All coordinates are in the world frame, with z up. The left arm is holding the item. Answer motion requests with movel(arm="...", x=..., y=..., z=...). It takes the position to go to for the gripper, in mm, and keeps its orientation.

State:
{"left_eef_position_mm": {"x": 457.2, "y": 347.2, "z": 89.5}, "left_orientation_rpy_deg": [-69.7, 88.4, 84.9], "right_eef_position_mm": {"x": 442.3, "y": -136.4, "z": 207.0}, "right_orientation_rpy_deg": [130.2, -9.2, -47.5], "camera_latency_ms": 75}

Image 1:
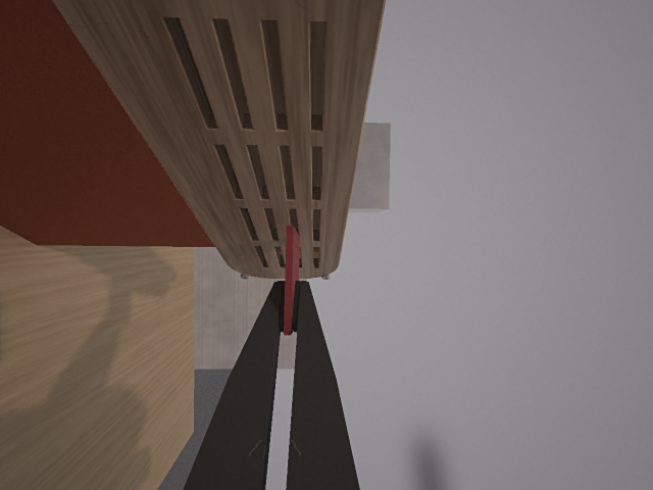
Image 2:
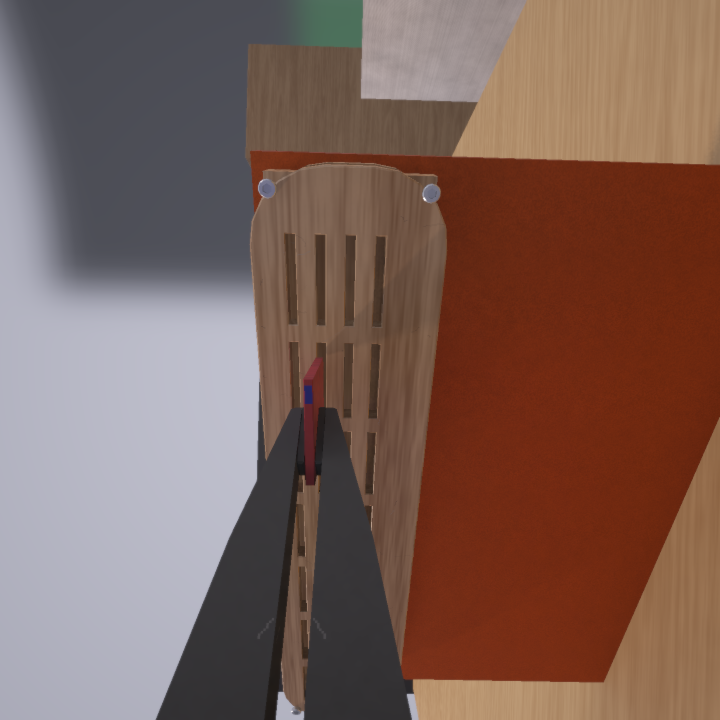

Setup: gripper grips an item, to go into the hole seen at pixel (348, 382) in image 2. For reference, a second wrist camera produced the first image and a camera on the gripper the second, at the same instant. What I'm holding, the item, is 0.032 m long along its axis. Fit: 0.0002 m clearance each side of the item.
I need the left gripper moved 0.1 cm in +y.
movel(arm="left", x=457.2, y=348.2, z=89.5)
